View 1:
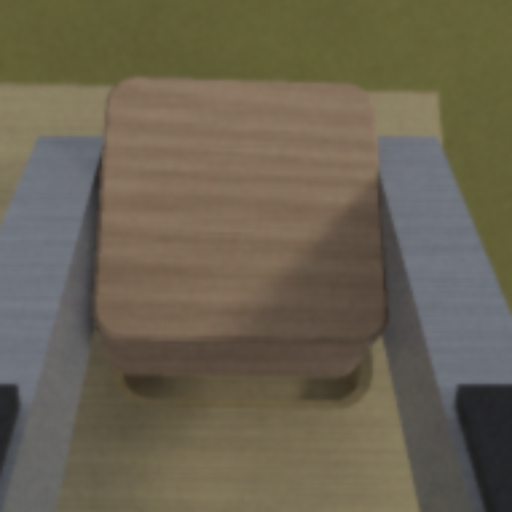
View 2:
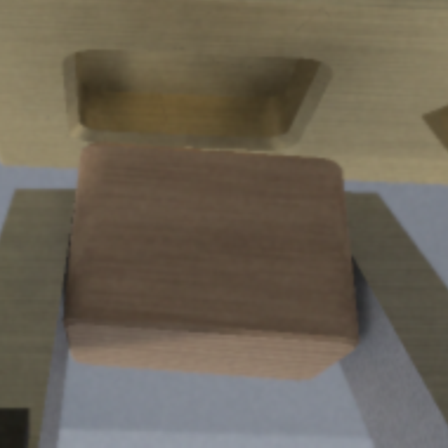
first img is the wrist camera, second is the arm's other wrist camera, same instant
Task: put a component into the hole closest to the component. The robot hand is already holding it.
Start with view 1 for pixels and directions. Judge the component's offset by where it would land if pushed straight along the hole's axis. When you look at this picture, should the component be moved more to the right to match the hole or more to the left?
right

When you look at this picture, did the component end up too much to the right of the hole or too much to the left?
left

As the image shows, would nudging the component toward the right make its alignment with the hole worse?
No

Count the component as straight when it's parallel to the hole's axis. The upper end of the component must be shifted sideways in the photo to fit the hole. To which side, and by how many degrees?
Left, 2°
